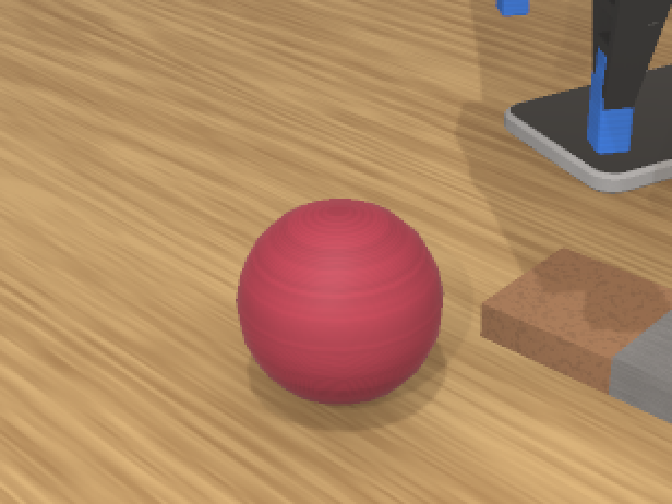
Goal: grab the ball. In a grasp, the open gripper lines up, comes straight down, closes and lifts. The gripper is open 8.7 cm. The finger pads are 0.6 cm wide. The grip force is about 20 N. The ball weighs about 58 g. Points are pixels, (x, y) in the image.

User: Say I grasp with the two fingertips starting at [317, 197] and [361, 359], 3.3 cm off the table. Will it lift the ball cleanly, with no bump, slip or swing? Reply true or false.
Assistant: true
